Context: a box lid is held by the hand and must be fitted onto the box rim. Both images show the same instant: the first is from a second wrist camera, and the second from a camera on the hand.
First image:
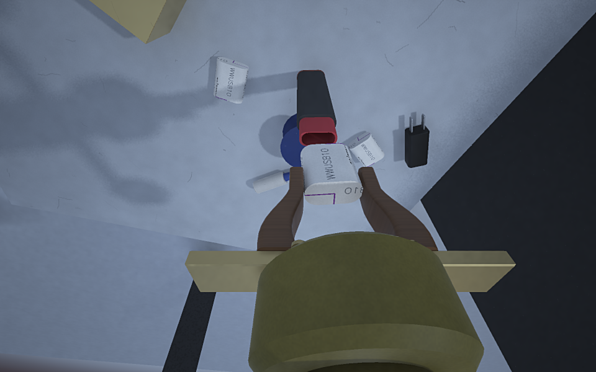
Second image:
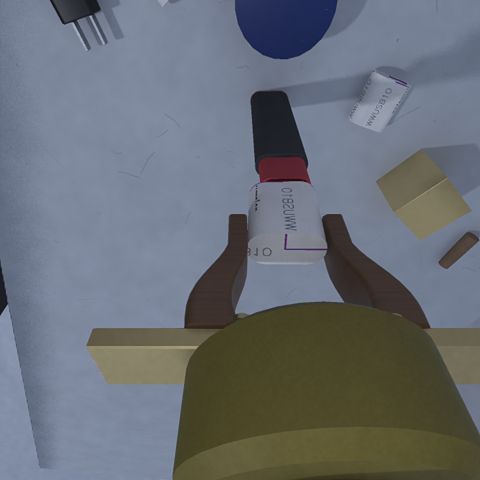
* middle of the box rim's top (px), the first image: (318,138)
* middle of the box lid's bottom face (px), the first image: (324,154)
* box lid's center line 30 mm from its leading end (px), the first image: (332,186)
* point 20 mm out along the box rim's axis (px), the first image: (320,156)
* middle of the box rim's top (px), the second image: (285,186)
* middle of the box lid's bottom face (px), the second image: (282,196)
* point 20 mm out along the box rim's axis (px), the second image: (290,211)
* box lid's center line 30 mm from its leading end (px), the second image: (285,240)
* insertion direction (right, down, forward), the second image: [0.00, -0.66, 0.75]
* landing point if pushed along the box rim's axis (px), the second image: (279,181)
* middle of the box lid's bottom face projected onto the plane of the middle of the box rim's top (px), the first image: (323,143)
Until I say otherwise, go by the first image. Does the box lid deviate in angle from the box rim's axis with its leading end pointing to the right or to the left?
left
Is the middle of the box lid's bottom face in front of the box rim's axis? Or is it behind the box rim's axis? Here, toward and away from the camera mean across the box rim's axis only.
behind
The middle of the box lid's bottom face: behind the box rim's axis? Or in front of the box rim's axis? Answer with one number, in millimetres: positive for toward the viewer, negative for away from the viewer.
-3.7
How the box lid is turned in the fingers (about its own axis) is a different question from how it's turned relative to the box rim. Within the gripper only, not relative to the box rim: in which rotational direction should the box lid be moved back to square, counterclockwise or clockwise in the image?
Clockwise
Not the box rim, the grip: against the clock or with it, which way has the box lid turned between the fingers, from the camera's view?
against
